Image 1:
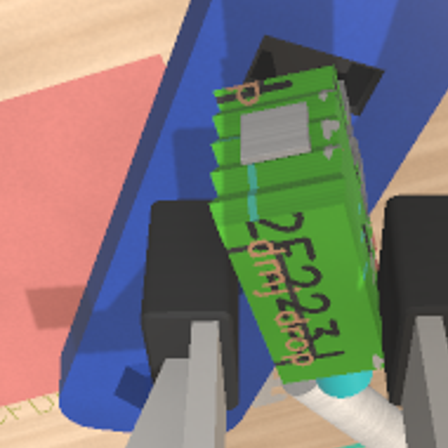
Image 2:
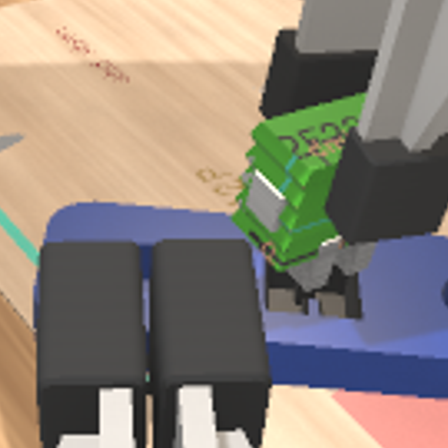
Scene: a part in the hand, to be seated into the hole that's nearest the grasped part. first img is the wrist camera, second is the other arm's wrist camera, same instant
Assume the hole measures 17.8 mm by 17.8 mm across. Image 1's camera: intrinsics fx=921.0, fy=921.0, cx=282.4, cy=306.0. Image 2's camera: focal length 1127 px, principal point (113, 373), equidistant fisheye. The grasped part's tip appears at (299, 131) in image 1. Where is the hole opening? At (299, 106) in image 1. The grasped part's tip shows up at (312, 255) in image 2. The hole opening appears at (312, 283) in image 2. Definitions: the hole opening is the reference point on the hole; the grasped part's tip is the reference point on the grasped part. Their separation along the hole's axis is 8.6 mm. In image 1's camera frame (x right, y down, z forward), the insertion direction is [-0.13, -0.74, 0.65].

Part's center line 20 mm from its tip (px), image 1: (305, 231)
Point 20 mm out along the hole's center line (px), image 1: (321, 193)
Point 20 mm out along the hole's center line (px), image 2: (328, 203)
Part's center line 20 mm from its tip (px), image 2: (337, 178)
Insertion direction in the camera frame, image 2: [-0.04, 0.71, 0.70]
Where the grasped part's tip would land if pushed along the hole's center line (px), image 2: (306, 288)
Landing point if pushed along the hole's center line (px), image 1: (291, 96)
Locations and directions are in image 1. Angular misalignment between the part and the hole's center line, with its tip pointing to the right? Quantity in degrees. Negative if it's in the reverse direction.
6
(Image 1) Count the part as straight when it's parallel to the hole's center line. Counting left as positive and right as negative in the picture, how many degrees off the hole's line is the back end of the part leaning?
6°
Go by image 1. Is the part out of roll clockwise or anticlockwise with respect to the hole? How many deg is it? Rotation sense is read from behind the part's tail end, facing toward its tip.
36 degrees anticlockwise
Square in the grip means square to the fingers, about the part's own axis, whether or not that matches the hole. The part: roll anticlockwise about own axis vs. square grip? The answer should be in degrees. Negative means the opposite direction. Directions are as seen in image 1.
13
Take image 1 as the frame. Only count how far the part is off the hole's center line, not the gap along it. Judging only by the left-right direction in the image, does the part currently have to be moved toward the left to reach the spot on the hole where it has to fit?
No
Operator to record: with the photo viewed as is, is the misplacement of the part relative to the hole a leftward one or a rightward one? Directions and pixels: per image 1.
Leftward
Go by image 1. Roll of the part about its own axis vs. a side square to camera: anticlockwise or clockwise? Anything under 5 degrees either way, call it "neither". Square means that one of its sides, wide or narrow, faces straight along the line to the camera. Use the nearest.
Anticlockwise
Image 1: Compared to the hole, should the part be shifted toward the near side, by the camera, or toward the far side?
Toward the far side, 2.2 mm.
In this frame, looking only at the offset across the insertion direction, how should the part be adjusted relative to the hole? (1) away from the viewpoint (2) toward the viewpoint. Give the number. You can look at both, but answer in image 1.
1
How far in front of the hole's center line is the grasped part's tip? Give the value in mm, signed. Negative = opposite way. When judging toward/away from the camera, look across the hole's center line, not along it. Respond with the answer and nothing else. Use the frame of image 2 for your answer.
2.2
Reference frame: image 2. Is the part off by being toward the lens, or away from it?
Toward the lens, 2.2 mm.
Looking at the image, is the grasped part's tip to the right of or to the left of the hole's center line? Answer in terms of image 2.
Left
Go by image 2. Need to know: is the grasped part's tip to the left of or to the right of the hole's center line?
Left
